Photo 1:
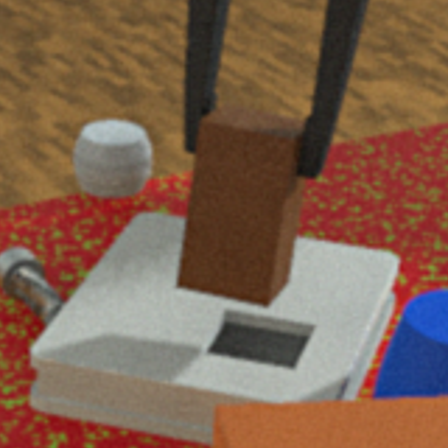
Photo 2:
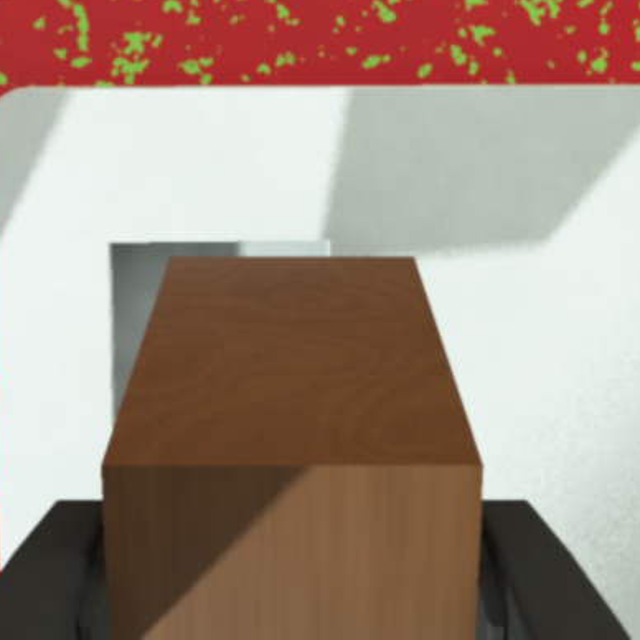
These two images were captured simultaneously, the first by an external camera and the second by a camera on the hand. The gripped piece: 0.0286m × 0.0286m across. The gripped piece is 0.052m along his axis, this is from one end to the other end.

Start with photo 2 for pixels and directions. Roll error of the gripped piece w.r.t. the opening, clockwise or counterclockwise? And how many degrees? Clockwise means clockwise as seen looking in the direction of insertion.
0°
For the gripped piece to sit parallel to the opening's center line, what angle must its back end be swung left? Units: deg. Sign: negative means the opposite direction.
-3
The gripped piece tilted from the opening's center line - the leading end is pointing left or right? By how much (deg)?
Right, 3°
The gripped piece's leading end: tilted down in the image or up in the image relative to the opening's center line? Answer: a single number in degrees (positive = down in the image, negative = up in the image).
-10
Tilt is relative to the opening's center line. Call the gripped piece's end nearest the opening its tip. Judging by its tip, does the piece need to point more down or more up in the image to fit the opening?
down
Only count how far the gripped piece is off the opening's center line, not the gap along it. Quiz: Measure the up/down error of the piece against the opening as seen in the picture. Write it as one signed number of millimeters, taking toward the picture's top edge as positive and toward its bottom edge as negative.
+1 mm
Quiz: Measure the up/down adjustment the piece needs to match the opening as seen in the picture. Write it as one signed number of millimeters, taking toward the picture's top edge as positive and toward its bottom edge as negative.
-1 mm
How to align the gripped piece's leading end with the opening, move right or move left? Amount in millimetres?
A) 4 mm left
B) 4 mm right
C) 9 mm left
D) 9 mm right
C
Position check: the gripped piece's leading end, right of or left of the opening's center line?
Right
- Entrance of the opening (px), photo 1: (258, 338)
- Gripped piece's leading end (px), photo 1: (233, 285)
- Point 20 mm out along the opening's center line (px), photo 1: (262, 280)
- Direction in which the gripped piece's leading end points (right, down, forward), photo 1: [-0.15, 0.96, 0.24]
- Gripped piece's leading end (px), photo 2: (292, 369)
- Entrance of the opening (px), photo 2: (220, 350)
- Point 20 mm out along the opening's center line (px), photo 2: (218, 385)
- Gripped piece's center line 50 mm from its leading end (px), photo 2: (292, 618)
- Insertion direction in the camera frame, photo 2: [-0.05, -0.11, 0.99]
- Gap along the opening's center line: 17 mm
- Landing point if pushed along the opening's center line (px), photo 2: (286, 342)
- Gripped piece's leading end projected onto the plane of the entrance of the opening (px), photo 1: (230, 334)
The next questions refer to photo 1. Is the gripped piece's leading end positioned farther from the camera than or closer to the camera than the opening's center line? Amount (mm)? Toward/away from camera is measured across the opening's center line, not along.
Farther, 1 mm
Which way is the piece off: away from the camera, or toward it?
away
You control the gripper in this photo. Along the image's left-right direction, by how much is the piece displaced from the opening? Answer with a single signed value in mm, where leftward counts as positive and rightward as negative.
+9 mm
